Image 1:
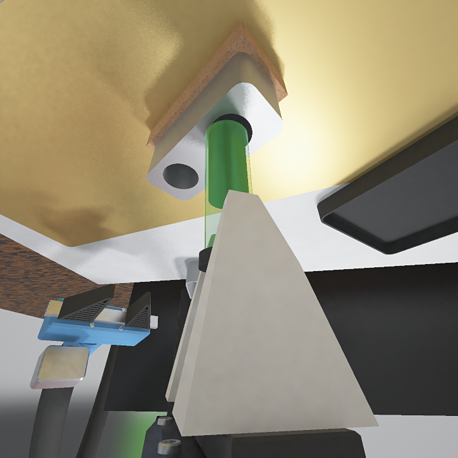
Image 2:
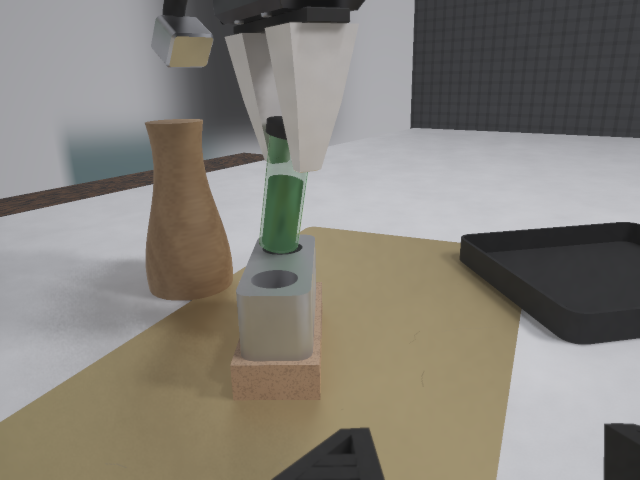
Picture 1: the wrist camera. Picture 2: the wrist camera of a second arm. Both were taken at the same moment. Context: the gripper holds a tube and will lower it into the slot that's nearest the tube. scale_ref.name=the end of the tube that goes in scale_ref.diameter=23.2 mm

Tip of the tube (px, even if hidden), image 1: [226, 135]
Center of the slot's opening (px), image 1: [231, 134]
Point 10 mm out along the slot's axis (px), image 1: [231, 145]
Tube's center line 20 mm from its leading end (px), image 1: [227, 165]
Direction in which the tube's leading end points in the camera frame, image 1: [-0.04, -0.92, 0.39]
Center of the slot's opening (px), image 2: [282, 247]
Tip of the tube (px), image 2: [278, 245]
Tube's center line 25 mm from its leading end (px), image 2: [282, 206]
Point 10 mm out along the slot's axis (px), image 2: [281, 231]
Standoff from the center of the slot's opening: 0.2 cm
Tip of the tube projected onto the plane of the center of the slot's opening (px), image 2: [278, 248]
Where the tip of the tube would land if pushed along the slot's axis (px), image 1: [226, 133]
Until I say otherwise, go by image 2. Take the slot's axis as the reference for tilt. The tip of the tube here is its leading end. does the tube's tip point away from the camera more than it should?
yes
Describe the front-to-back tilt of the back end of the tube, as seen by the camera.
Leaning toward the camera
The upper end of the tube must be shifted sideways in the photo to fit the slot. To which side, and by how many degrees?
Left, 9°
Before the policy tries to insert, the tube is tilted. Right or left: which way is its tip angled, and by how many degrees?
Left, 9 degrees
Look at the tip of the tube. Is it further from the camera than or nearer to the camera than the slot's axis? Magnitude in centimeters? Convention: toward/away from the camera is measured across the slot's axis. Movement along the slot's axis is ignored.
0.1 cm nearer
